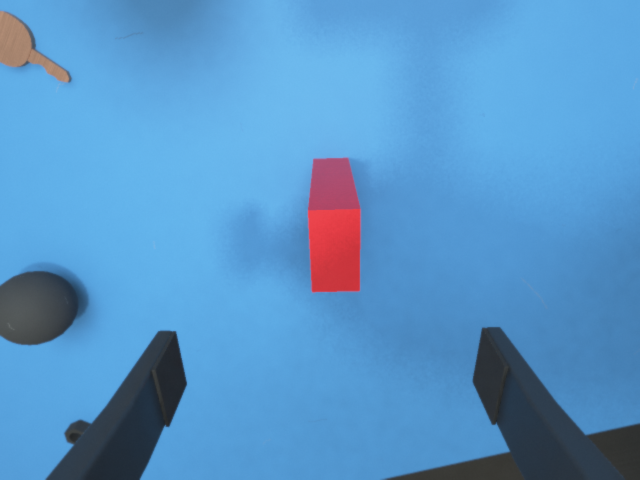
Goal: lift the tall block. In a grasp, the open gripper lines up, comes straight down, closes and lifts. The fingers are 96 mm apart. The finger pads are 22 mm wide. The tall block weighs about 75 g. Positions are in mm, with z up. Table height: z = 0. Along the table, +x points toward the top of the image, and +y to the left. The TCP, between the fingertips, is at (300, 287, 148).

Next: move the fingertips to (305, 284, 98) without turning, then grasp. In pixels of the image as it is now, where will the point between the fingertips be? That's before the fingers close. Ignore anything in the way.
(333, 268)

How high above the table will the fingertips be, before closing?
98 mm

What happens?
The fingers miss it, and close on air.

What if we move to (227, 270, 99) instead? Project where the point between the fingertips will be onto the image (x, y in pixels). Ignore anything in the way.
(358, 403)
